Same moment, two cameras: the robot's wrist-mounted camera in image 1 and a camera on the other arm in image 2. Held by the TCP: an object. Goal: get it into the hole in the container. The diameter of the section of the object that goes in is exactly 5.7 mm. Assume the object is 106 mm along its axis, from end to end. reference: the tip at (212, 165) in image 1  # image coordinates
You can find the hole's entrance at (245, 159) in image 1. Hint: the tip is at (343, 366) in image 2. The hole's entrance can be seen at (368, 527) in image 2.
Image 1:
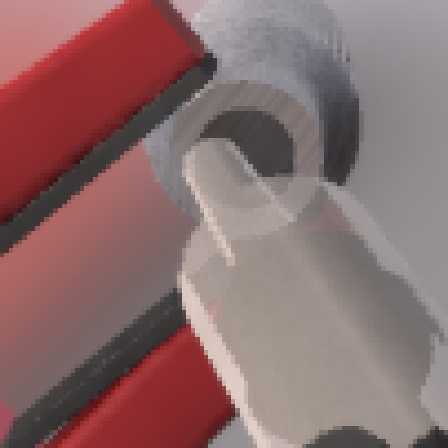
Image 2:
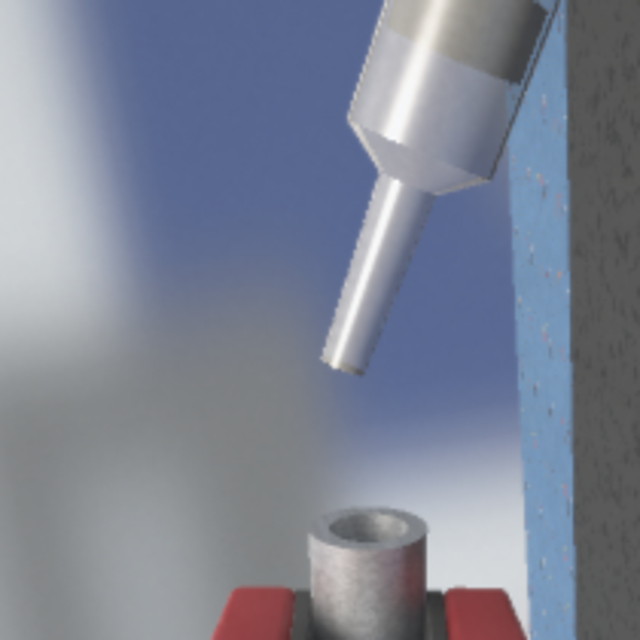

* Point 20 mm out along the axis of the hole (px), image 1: (238, 189)
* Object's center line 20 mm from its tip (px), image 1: (279, 268)
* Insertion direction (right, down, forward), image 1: [0.01, -0.23, 0.97]
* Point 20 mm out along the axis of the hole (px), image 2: (367, 337)
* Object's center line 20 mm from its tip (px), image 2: (416, 159)
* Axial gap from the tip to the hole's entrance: 17.4 mm
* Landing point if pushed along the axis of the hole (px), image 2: (346, 529)
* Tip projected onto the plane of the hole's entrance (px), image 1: (220, 141)
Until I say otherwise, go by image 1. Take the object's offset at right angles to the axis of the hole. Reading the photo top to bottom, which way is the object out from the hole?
Toward the top
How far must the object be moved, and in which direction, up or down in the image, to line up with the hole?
1.5 mm down
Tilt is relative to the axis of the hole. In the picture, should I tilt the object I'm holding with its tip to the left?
No
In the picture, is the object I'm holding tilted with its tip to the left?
Yes
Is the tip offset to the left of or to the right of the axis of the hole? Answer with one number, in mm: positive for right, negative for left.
-2.0
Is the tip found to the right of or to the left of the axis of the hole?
Left
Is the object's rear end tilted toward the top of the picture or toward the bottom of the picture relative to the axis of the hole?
Down
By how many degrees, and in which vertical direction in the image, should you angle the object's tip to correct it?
14° down
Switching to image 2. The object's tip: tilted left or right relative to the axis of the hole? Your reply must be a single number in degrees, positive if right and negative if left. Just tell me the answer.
-21
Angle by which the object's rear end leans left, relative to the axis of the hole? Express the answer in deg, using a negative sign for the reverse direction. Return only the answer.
-21
